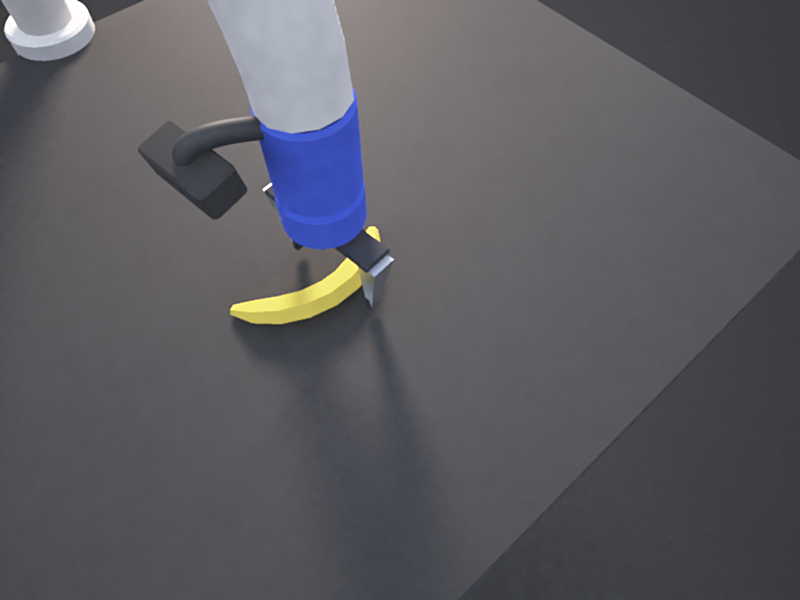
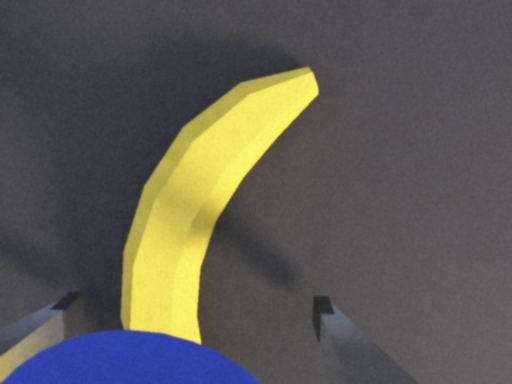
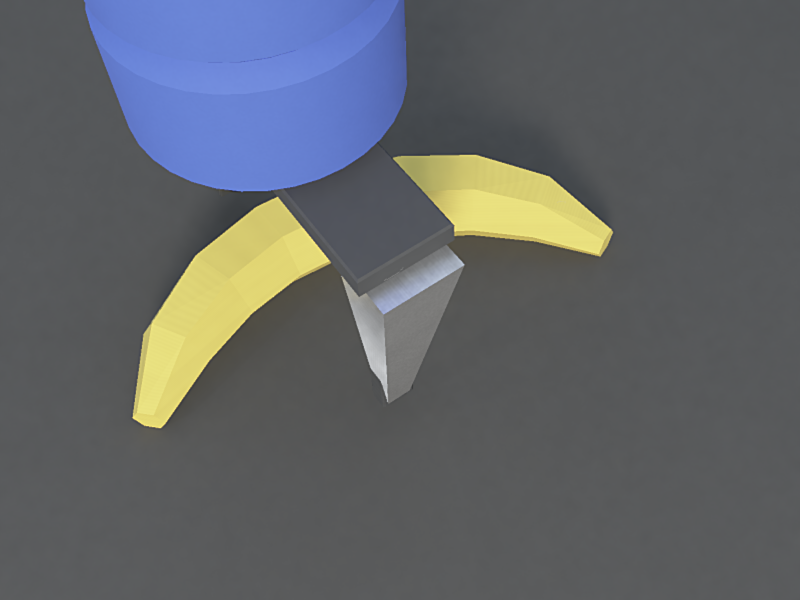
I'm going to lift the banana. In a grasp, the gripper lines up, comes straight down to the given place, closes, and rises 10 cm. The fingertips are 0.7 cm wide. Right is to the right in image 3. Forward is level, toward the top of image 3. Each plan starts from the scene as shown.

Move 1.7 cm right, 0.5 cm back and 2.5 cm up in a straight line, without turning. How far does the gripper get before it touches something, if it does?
All the way

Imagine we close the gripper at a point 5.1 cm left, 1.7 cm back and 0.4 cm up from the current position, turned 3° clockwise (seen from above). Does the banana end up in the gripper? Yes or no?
No

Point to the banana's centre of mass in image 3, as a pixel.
(348, 239)
